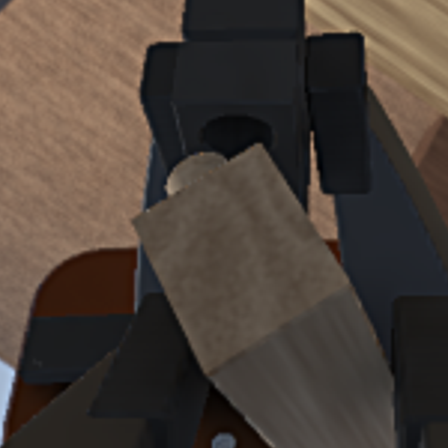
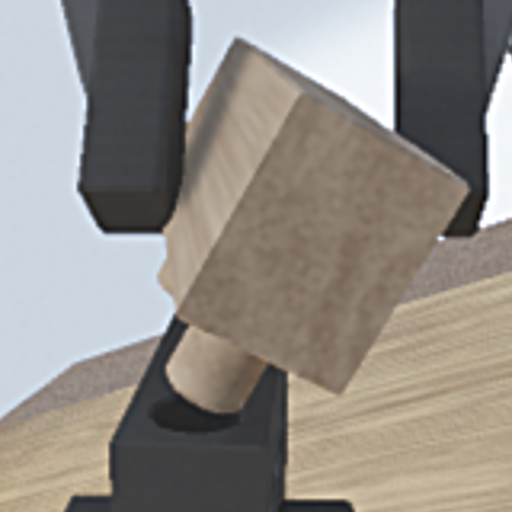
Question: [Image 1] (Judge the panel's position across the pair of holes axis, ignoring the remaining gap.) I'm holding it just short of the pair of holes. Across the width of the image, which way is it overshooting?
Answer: To the left.
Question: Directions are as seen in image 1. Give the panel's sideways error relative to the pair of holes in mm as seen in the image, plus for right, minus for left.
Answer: -2.0 mm
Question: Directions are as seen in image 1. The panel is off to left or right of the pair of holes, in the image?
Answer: Left
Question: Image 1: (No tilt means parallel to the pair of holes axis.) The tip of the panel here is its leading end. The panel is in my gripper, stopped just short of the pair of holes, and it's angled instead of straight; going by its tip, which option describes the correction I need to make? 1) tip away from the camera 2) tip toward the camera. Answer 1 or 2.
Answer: 2
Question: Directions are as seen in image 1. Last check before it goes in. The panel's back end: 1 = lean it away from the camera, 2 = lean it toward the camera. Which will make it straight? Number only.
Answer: 1
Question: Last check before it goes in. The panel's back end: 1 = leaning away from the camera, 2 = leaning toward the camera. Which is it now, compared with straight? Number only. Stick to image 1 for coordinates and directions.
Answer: 2
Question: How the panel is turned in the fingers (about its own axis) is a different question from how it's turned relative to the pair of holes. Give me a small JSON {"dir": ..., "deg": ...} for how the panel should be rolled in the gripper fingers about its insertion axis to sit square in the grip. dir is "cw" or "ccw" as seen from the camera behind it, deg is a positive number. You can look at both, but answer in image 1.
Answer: {"dir": "cw", "deg": 14}
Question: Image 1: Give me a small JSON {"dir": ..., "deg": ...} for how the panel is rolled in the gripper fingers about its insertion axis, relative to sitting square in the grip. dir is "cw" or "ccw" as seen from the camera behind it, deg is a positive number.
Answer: {"dir": "ccw", "deg": 14}
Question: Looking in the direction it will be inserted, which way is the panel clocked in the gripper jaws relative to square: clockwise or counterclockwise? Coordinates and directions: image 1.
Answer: Counterclockwise
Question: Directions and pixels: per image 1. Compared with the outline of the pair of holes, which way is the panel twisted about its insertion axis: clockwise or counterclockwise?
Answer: It's twisted counterclockwise.
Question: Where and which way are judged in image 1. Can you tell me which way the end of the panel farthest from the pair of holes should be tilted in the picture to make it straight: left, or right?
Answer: Left
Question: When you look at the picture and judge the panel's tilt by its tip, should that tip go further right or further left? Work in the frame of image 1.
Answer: The tip should go further right.
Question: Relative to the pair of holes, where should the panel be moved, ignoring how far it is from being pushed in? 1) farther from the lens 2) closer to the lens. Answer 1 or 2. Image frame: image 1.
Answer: 2
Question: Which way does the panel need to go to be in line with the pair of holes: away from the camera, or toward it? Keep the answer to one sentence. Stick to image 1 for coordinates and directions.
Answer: It needs to go toward the camera.
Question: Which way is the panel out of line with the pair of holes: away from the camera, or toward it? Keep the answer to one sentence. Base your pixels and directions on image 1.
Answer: It is out of line away from the camera.
